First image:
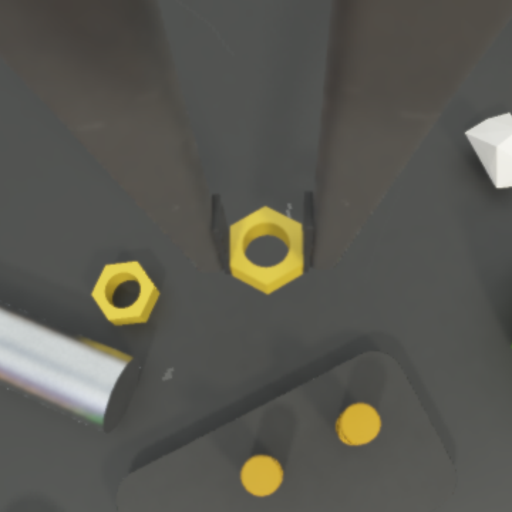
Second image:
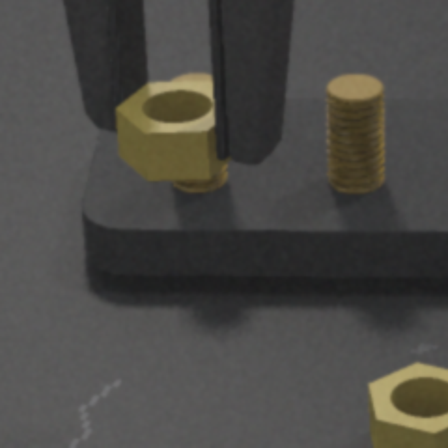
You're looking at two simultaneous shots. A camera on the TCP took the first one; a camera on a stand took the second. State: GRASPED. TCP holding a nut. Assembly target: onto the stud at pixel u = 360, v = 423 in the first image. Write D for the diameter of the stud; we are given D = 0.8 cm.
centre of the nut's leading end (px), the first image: (267, 256)
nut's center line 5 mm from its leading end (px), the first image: (266, 248)
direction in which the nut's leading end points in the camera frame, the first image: [0.00, 0.18, 0.98]
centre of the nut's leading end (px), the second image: (180, 155)
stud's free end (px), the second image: (195, 85)
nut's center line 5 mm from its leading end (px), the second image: (178, 119)
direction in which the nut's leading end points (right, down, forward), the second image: [0.02, 0.90, 0.44]
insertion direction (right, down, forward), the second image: [0.01, 0.90, 0.44]
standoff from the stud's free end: 9.1 mm
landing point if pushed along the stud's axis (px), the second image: (183, 220)
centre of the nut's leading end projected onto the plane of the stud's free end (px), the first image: (269, 269)
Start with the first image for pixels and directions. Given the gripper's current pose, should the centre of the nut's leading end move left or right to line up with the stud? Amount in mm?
right, 17.8 mm
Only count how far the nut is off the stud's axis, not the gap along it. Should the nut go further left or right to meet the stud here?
right
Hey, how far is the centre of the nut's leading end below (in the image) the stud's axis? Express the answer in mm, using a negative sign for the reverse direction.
-30.6
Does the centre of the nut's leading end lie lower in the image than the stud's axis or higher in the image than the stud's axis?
higher
